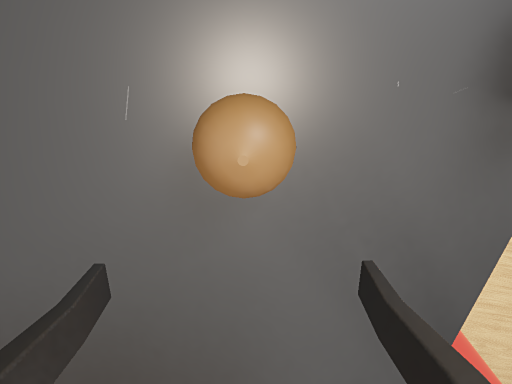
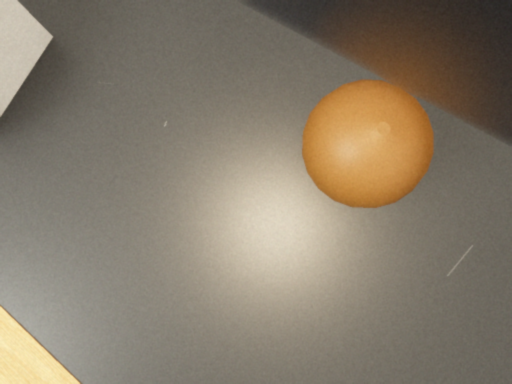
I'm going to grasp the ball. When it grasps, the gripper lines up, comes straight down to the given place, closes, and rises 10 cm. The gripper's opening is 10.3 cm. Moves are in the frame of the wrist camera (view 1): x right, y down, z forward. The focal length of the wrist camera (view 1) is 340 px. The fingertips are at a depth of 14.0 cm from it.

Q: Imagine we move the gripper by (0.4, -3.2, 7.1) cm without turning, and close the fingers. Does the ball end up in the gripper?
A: No
